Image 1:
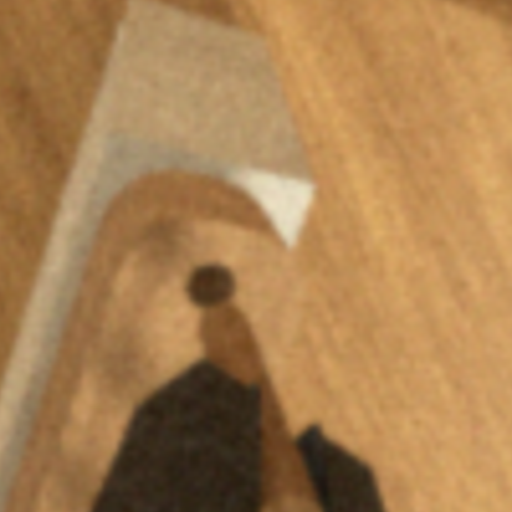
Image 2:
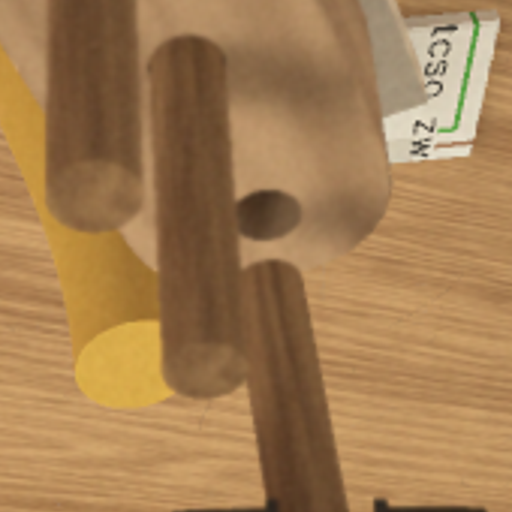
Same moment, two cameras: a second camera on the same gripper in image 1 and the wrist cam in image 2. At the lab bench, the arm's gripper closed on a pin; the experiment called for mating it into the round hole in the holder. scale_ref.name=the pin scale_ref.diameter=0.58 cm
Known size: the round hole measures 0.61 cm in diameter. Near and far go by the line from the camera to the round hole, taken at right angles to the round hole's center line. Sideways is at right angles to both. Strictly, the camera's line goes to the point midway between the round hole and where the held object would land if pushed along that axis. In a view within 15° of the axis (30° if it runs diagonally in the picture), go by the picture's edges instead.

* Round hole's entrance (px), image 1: (211, 287)
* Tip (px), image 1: (223, 327)
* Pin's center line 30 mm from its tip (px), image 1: (265, 453)
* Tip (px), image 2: (267, 284)
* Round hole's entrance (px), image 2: (266, 215)
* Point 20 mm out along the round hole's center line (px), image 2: (283, 399)
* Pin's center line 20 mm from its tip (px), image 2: (302, 478)
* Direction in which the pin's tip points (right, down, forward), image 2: [-0.07, -0.81, 0.58]
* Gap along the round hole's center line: 8.8 mm
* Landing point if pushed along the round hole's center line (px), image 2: (260, 207)
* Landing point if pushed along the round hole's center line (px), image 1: (209, 295)

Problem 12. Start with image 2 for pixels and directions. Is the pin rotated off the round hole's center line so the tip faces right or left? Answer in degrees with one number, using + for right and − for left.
-4

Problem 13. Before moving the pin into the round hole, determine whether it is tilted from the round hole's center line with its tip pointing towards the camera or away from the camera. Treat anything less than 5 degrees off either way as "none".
none
